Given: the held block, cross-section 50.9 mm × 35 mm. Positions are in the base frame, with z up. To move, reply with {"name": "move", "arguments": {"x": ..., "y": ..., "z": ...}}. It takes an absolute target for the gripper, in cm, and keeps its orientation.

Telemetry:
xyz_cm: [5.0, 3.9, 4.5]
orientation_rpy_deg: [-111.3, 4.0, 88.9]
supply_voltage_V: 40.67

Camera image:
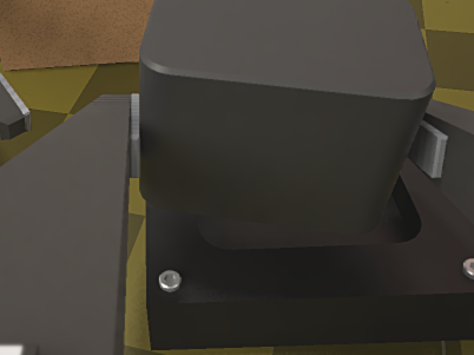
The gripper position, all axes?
[5.0, 3.9, 4.5]
